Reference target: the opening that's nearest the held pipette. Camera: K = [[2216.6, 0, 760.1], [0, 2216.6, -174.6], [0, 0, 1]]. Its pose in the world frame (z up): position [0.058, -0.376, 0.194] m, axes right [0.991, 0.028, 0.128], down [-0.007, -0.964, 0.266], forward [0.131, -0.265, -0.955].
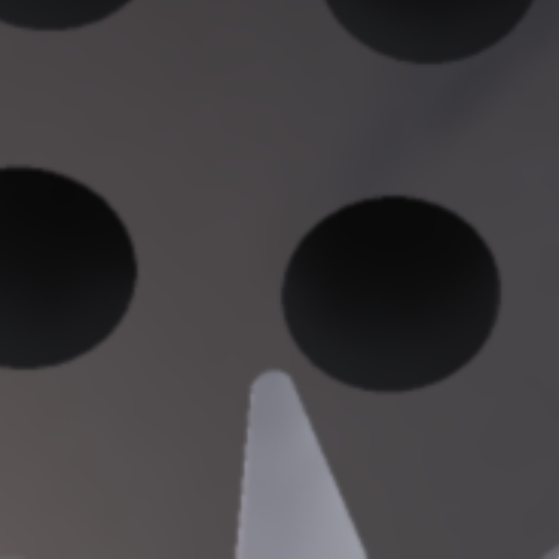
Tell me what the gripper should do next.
Tilt the held pipette's rear end 9° left, pivoting on its tip. Move the held pipette 6 mm right and 2 mm toward the camera. Then push it straight in.
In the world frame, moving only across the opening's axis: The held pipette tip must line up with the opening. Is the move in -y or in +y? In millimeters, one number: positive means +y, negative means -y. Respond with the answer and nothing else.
1
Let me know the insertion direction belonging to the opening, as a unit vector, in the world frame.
[0.00, 0.00, -1.00]
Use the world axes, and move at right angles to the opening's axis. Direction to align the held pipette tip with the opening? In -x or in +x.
+x
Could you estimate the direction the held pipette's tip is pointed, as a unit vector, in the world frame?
[-0.16, 0.01, -0.99]
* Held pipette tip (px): (272, 389)
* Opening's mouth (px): (392, 295)
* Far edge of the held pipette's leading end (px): (270, 407)
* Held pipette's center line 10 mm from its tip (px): (288, 496)
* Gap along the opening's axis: 7 mm
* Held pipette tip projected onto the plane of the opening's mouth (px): (283, 320)
